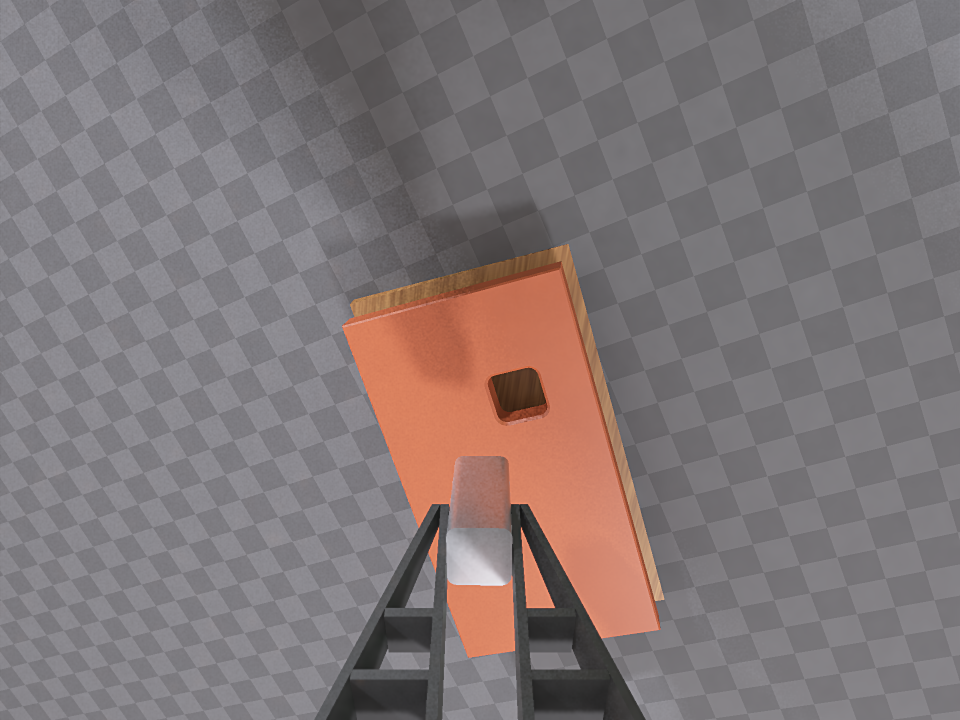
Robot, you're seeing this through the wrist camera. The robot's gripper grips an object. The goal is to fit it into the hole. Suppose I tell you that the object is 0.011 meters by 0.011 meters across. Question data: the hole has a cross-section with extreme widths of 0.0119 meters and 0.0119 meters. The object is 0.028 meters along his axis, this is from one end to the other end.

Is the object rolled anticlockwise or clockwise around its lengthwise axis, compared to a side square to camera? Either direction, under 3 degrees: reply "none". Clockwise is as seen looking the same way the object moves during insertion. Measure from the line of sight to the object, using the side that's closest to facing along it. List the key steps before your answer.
Across its leading end, its midline runs from (455,480) to (508,480)
Square to the camera, that would run from (455,479) to (508,481)
So it's rolled about 2° anticlockwise
Answer: none
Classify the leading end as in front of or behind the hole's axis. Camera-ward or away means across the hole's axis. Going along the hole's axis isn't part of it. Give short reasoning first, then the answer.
Leading end at (481,480), hole at (517,396)
Gap along the axis ≈ 21.5 mm
Pushed straight in, it lands at (494,434)
Its miss has a component of 42.2 px away from the viewer
Scale that way ≈ 3.93 px/mm
Offset = 42.2 / 3.93 = 10.7 mm
Answer: Behind
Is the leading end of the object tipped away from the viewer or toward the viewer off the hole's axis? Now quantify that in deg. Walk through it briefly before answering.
If it were straight, the object would be seen about 31° from end-on
It's seen about 27° from end-on
Its tail end leans 31 - 27 = 4° toward the viewer, so its leading end points away from the viewer
Answer: 4 degrees away
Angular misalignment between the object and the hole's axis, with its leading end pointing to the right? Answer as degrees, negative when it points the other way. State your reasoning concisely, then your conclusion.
Leading end at (481,480)
20 mm back along its center line: (480,532)
If it were straight, that would be at (466,536)
The difference has a component of 12.1 px to the right
At about 5.6 px/mm, that's 12.1 / 5.6 = 2.2 mm
Its tail end leans asin(2.2 / 20) = 6° that way, so its leading end points to the left
Answer: -6
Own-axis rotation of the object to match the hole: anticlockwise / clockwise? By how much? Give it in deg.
17 degrees anticlockwise
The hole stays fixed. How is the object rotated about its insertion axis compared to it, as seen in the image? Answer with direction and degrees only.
clockwise 17 degrees
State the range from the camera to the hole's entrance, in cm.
16.3 cm
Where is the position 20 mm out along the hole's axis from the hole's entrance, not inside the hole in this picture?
(508,435)
